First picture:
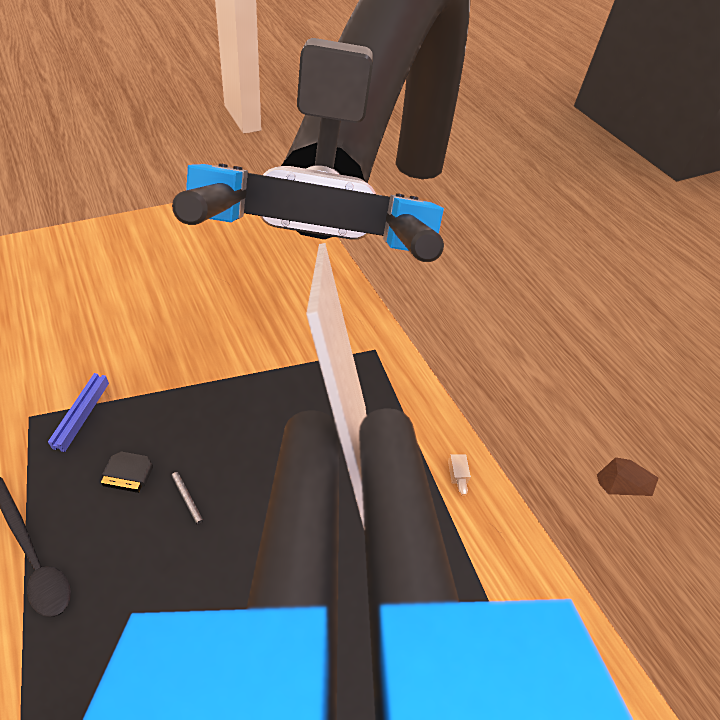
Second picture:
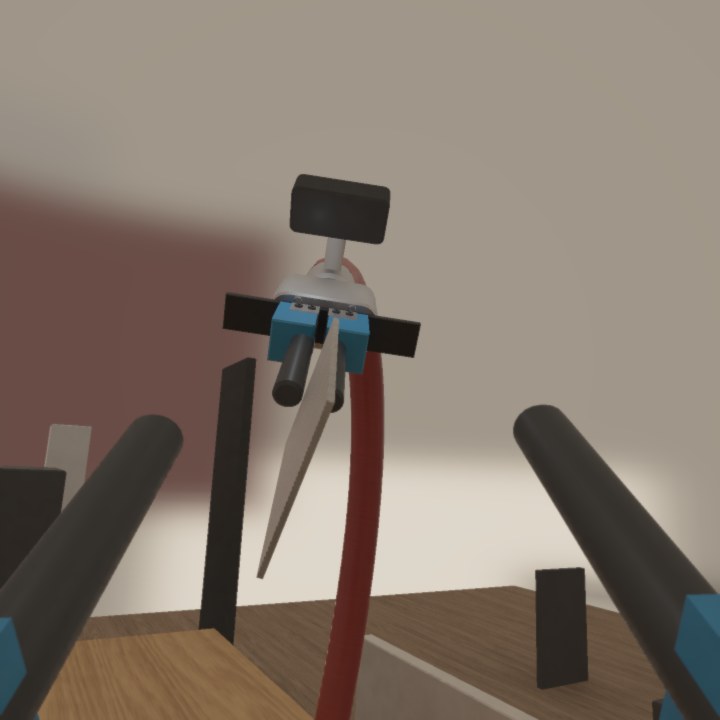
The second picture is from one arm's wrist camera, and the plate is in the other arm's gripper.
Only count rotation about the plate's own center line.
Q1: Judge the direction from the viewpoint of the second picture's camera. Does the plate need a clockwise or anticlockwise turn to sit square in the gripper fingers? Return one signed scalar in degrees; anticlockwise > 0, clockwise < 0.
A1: 11.9
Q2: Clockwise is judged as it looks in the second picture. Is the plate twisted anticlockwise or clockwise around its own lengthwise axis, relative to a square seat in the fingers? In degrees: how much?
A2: Clockwise, 11.9°
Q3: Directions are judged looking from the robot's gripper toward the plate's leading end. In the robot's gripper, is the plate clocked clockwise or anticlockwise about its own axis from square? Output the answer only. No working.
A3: Anticlockwise
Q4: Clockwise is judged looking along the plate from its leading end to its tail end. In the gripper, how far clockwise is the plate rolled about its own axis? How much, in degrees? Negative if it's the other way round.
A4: 11.9
